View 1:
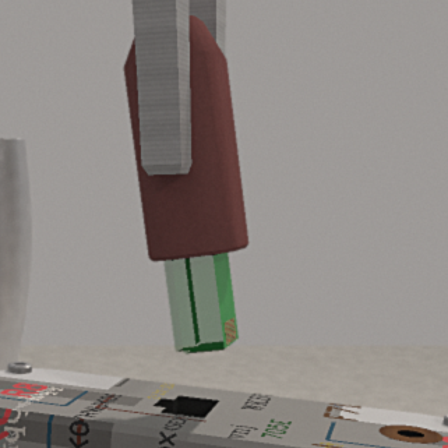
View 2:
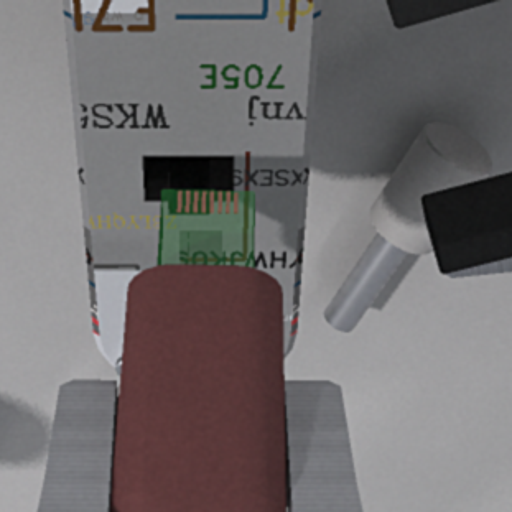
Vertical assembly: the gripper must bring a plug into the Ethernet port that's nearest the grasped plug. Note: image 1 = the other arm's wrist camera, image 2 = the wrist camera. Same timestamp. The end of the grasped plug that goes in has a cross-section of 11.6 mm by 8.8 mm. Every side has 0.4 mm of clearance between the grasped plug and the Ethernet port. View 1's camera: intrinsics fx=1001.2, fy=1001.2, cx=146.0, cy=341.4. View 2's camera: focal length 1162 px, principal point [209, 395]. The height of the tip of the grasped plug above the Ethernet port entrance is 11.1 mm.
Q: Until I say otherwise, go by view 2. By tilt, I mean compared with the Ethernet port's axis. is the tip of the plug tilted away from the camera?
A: no
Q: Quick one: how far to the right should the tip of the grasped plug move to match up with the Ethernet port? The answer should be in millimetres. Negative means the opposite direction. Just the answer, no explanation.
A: -3
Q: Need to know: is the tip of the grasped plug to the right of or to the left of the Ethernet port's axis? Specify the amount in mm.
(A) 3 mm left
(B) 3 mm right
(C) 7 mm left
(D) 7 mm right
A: B
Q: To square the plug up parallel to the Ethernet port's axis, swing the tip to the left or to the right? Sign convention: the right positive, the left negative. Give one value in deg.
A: -1
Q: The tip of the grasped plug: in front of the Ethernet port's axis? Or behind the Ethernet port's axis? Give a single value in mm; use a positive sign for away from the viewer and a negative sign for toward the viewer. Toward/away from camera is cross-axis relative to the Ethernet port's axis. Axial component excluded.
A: -3
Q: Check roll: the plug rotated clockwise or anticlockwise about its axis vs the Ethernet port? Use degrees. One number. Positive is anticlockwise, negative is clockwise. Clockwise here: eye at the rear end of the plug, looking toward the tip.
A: 0
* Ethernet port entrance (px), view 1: [191, 406]
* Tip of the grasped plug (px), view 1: [212, 346]
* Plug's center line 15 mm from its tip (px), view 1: [200, 254]
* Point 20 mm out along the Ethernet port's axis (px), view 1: [198, 287]
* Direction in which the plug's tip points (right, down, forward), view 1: [0.13, 0.98, 0.11]
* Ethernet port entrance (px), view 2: [188, 179]
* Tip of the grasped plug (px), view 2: [208, 207]
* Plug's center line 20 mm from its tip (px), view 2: [204, 334]
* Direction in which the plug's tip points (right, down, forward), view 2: [0.02, -0.84, 0.55]
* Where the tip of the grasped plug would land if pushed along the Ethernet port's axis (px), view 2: [207, 158]
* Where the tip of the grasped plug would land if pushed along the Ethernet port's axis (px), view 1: [207, 412]
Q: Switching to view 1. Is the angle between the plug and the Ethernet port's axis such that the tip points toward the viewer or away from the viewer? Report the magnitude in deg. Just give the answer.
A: 4 degrees toward
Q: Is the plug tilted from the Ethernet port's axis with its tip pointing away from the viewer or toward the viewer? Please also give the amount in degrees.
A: 4 degrees toward
